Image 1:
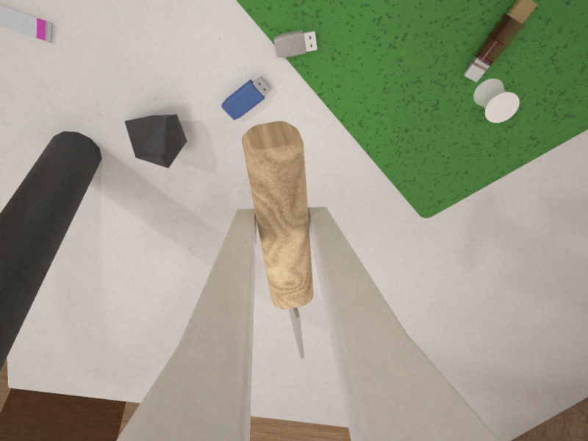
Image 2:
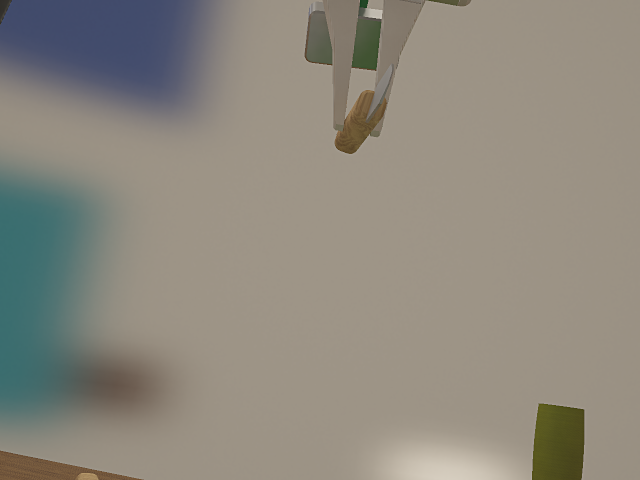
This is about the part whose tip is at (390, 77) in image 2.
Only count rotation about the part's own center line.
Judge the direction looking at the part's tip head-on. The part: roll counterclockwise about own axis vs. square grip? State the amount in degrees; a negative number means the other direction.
-9
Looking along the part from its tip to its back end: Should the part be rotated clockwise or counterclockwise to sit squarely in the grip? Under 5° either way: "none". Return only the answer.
Counterclockwise
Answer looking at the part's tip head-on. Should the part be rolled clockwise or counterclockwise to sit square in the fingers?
Counterclockwise
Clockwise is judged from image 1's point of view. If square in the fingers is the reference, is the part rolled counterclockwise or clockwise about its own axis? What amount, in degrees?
Counterclockwise, 9°
